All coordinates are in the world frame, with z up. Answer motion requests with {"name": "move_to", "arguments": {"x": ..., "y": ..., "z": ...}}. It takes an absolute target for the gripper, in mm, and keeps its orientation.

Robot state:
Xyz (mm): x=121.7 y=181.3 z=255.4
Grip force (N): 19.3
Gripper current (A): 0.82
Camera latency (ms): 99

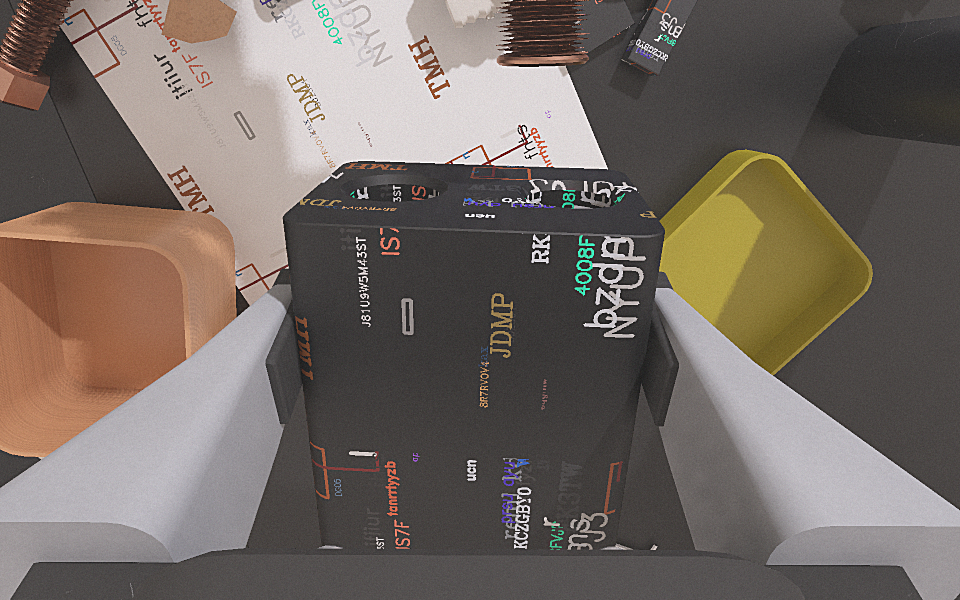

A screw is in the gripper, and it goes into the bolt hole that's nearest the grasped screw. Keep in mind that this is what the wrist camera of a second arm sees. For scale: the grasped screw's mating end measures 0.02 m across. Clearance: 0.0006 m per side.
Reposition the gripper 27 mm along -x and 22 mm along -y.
{"name": "move_to", "arguments": {"x": 94.7, "y": 159.3, "z": 255.4}}
